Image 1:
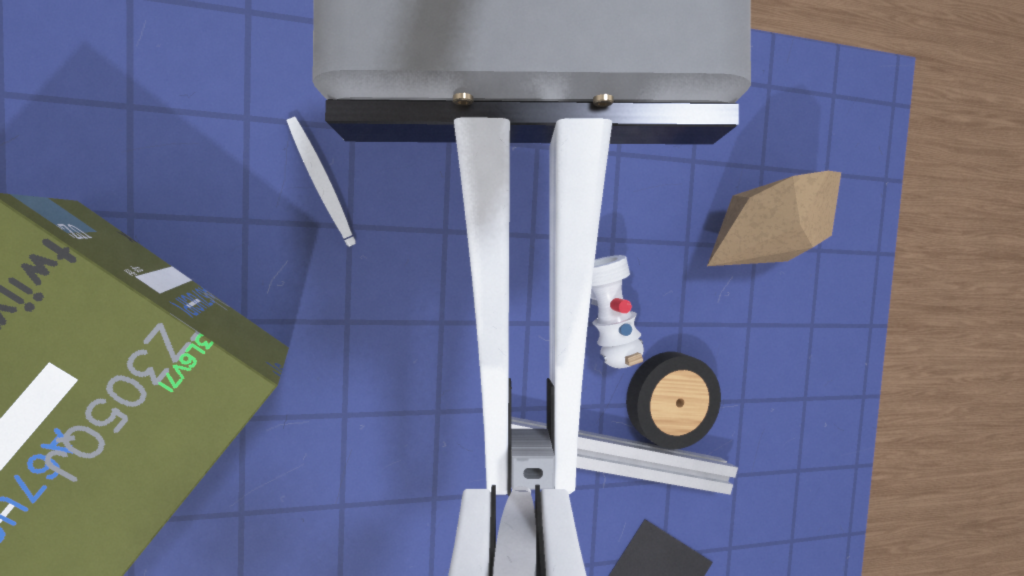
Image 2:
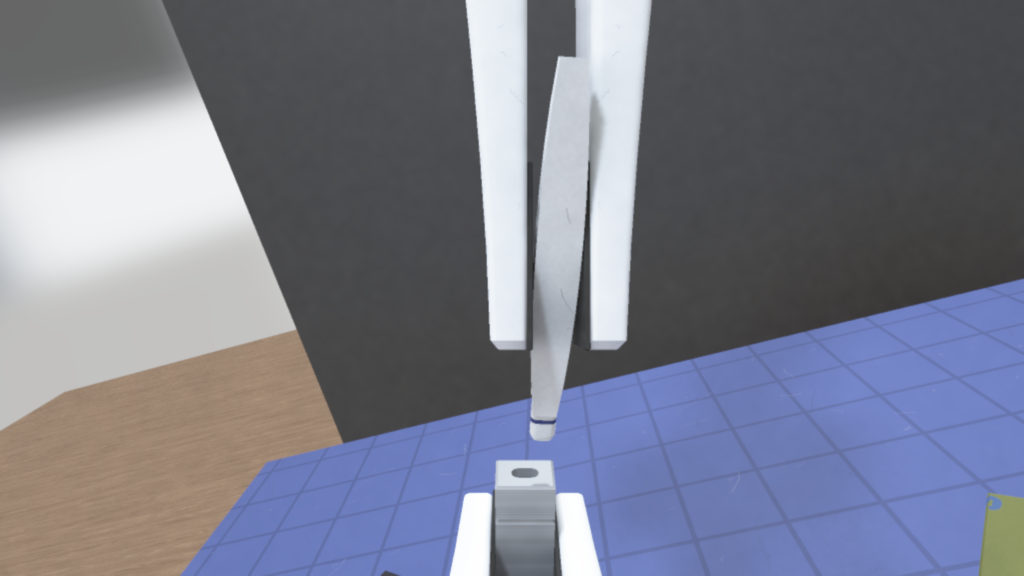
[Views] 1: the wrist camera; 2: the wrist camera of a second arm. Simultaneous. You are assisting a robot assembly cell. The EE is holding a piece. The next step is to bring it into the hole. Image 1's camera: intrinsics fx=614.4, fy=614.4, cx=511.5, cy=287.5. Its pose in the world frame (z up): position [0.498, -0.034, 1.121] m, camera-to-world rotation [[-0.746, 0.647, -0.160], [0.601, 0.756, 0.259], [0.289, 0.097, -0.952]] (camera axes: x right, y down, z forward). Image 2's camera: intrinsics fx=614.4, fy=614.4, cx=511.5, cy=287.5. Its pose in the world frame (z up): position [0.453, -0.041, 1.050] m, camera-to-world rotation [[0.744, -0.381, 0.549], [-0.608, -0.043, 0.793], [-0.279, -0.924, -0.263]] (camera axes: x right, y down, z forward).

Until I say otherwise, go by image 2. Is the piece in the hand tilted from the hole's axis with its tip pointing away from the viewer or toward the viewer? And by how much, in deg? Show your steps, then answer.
Tip at (541, 438)
50 mm back along its center line: (567, 124)
If it were straight, that would be at (547, 122)
The difference has a component of 0.5 px toward the viewer
At about 0.57 px/mm, that's 0.5 / 0.57 = 0.9 mm
Its rear end leans asin(0.9 / 50) = 1° that way, so its tip points away from the viewer
Answer: Away, 1°
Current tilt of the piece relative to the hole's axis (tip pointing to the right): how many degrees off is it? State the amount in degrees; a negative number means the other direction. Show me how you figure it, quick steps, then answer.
Tip at (541, 438)
50 mm back along its center line: (567, 124)
If it were straight, that would be at (547, 122)
The difference has a component of 20.1 px to the right
At about 7.33 px/mm, that's 20.1 / 7.33 = 2.7 mm
Its rear end leans asin(2.7 / 50) = 3° that way, so its tip points to the left
Answer: -3
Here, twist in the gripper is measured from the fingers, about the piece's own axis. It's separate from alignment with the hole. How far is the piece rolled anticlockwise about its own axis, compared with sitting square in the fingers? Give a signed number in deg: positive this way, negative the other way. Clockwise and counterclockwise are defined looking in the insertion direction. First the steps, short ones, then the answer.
Across its tip, its midline runs from (532, 437) to (551, 438)
Square in the fingers, that would run from (532, 437) to (551, 438)
So it's rolled about 0°
Answer: 0
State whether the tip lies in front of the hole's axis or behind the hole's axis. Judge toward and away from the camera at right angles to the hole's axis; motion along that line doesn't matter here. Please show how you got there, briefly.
Image 2: tip at (541, 438), hole at (524, 472)
Image 1: tip at (521, 490), hole at (533, 473)
Let g be the gap along the axis, d the offset away from image 2's camera, and s the offset to the right in image 2
s ≈ 2.7 mm
In image 2 it looks 5.5 mm out along the axis: 0.81 g + 0.58 d - 0.01 s = 5.5
In image 1 it looks 3.2 mm out along the axis: 0.34 g + 0.93 d - 0.17 s = 3.2
Solving: g = 5.4 mm, d = 2.0 mm
Answer: Behind
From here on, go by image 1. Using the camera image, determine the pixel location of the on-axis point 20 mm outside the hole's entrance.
(537, 509)
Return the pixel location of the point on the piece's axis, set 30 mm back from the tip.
(516, 553)
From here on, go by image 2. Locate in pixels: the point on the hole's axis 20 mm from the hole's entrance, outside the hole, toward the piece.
(525, 362)
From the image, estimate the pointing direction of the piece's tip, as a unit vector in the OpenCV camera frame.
[-0.05, 0.94, 0.34]
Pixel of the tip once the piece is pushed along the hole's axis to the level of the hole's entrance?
(541, 466)
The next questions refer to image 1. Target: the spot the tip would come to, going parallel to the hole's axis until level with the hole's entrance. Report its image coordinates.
(520, 481)
